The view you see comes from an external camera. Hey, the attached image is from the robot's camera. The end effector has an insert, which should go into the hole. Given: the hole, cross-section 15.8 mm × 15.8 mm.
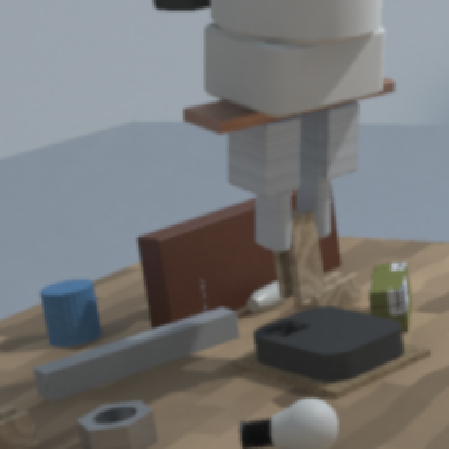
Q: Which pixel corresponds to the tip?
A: x=302, y=295

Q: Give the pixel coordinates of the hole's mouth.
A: x=286, y=328

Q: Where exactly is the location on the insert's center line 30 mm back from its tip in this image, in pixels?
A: x=294, y=234

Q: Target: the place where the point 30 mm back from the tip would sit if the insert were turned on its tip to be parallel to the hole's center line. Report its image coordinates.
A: x=294, y=233

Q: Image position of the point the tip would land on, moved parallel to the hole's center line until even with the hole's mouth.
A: x=306, y=321

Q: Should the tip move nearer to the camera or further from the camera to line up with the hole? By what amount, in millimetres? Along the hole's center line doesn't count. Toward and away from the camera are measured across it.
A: Unclear from this view: somewhere between 8 mm nearer and 2 mm further. I'd look again from closer, or from another side.

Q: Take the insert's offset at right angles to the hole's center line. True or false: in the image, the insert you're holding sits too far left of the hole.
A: False

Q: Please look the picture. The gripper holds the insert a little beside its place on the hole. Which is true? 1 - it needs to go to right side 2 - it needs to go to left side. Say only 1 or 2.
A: 2

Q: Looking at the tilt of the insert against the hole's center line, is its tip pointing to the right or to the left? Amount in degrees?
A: Right, 1°

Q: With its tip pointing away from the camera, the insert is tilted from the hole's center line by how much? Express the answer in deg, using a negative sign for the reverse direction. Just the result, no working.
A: 0

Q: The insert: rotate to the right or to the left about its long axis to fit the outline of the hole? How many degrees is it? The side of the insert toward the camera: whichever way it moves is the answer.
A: Left, 4°

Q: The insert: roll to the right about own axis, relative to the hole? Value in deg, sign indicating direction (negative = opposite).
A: 4
